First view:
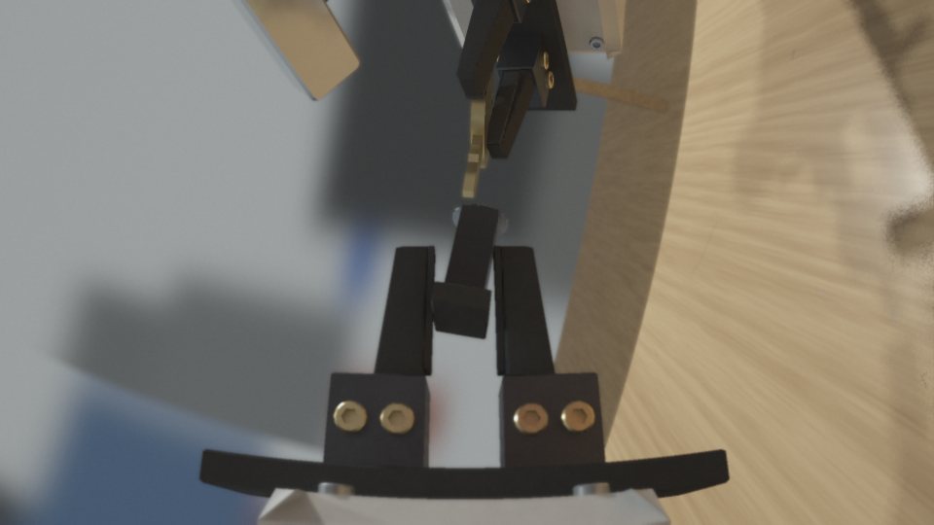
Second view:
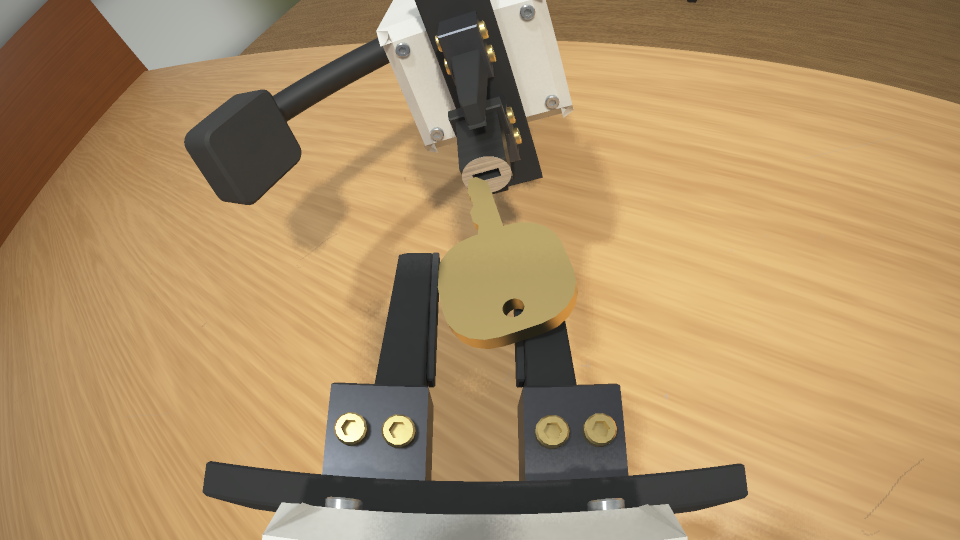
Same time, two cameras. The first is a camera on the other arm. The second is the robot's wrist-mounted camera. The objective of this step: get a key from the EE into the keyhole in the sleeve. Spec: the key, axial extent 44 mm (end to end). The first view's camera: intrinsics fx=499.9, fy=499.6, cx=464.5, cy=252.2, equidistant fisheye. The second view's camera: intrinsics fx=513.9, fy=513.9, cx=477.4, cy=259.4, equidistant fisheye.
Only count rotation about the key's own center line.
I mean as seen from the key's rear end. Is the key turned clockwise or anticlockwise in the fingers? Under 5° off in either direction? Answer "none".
anticlockwise

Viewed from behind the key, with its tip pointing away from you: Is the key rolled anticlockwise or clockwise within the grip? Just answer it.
anticlockwise

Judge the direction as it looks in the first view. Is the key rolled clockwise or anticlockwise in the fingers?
clockwise

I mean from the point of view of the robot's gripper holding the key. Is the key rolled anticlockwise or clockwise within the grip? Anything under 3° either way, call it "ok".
anticlockwise
